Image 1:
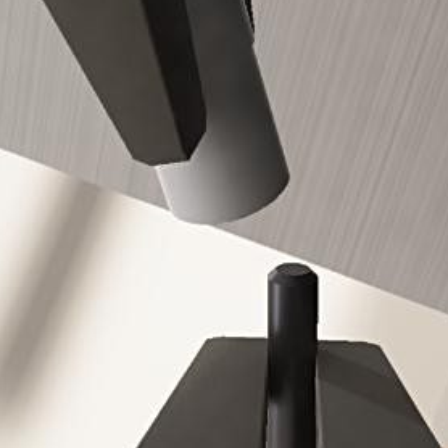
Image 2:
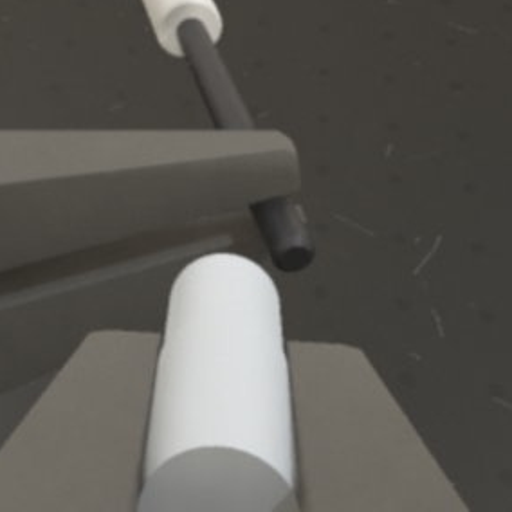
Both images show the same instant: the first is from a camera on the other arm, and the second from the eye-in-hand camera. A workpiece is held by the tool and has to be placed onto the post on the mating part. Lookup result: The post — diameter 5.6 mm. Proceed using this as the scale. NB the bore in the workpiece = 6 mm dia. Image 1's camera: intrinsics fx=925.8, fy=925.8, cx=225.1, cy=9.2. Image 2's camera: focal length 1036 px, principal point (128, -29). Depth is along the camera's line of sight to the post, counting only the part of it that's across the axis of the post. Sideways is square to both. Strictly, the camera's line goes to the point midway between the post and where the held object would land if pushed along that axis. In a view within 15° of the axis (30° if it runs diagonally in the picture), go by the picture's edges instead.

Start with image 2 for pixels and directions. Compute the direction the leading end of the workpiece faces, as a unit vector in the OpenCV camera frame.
[0.10, -0.16, 0.98]
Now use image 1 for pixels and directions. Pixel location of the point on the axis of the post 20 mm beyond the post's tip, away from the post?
(295, 83)
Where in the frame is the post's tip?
(293, 268)
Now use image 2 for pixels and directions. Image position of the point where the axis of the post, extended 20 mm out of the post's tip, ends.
(350, 378)
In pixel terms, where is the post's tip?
(295, 258)
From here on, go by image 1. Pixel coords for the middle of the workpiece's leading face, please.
(230, 192)
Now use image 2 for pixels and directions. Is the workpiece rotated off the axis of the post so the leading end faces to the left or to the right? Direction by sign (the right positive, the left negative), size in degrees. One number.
8.5
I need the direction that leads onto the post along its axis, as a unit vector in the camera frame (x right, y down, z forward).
[-0.14, -0.37, 0.92]
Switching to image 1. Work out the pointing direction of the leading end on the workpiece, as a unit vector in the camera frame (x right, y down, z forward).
[0.27, 0.92, 0.27]
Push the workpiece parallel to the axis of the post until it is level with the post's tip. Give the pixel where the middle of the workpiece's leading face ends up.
(229, 308)
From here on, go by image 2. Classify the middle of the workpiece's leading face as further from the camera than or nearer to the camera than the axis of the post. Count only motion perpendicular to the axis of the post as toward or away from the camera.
nearer
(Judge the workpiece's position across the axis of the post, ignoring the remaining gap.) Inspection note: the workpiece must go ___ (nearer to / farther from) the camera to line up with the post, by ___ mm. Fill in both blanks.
Farther from, 8 mm
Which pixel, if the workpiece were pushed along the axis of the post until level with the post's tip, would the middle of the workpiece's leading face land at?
(202, 239)
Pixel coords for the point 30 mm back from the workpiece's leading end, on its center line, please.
(219, 480)
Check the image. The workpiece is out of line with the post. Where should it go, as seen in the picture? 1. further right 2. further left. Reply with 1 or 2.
1
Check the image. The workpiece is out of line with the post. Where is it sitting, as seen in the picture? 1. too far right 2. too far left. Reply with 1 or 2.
2
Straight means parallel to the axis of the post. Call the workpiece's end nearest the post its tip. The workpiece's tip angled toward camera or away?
away
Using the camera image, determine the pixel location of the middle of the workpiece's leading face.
(224, 303)
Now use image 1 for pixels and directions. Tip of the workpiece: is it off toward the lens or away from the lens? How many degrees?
Away from the lens, 11.2°
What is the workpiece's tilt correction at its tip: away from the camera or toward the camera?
The tip needs 11.2° toward the camera.
